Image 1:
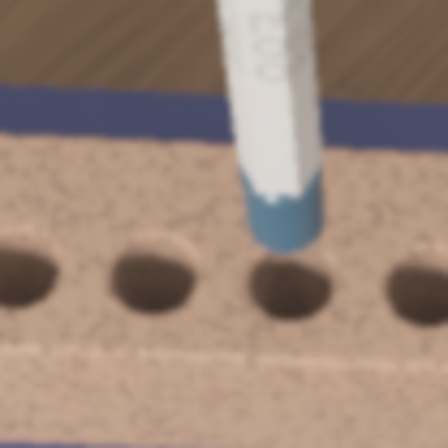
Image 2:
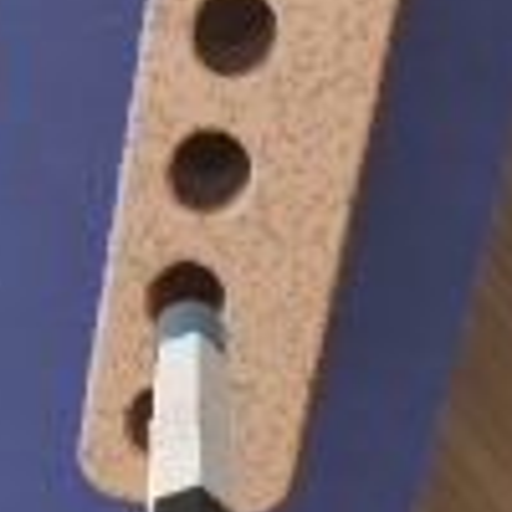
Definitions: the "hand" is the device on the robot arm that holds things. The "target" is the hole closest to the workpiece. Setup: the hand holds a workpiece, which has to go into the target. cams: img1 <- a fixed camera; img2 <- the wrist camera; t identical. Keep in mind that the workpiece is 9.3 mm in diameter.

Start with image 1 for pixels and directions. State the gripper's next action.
It's lined up and straight, so guide it straight in.
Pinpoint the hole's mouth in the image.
[291, 279]
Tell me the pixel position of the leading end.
[286, 222]
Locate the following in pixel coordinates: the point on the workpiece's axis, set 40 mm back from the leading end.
[266, 25]
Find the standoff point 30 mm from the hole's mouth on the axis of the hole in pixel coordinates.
[277, 146]
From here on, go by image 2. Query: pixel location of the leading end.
[190, 334]
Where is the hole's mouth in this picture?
[187, 303]
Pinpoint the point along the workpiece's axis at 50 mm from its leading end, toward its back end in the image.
[190, 484]
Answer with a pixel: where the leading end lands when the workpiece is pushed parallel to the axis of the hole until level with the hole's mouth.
[190, 304]
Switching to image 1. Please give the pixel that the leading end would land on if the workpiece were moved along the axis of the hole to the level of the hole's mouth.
[292, 276]
